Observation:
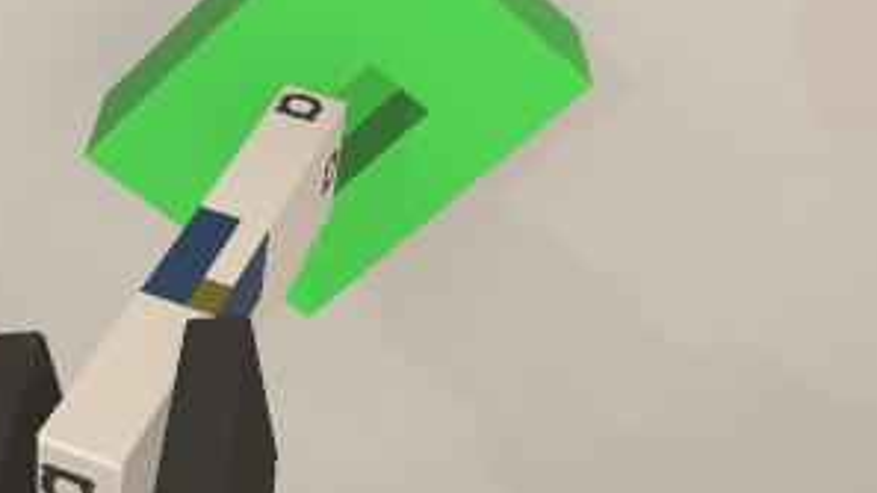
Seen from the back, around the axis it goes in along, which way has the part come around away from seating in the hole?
Counterclockwise

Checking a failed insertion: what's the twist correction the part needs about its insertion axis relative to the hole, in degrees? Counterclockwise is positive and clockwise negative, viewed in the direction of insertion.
-36°

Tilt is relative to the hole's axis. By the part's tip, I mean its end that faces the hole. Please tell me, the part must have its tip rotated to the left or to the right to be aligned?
To the left.

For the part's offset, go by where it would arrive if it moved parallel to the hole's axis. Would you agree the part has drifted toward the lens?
Yes

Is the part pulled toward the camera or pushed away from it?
pulled

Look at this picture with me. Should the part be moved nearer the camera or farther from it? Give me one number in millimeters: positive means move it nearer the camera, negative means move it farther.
-1 mm

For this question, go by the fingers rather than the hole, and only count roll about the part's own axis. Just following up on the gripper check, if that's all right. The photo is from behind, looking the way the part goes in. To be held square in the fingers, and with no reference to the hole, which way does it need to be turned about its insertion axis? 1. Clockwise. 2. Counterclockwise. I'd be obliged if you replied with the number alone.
2

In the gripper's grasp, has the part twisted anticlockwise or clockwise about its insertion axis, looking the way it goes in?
Clockwise

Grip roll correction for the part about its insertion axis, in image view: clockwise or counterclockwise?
counterclockwise

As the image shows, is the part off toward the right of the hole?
No

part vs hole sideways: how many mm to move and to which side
6 mm, right

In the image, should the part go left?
No
